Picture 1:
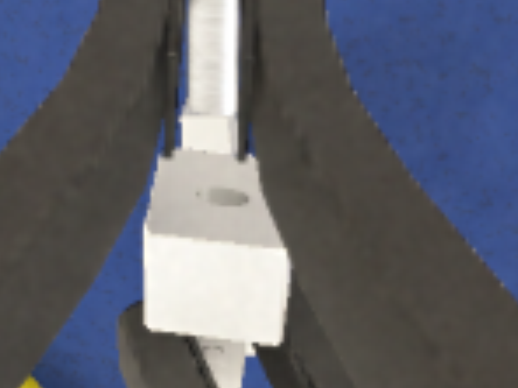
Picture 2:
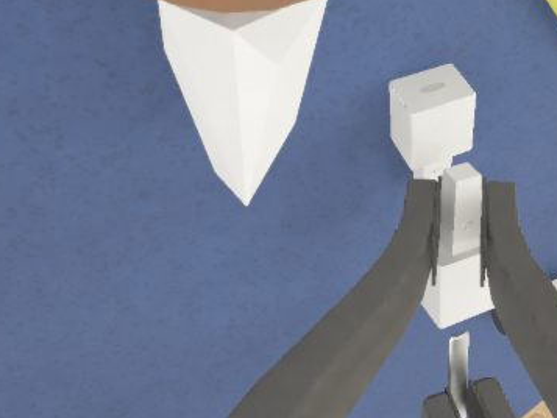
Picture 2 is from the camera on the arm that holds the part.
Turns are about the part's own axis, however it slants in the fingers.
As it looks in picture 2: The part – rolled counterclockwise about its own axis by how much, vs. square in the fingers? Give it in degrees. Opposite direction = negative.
31
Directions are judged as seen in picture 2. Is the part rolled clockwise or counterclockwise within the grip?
counterclockwise
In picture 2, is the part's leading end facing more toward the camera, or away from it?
away
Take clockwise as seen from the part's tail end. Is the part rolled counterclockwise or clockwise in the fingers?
counterclockwise
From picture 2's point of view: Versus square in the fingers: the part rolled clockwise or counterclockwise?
counterclockwise
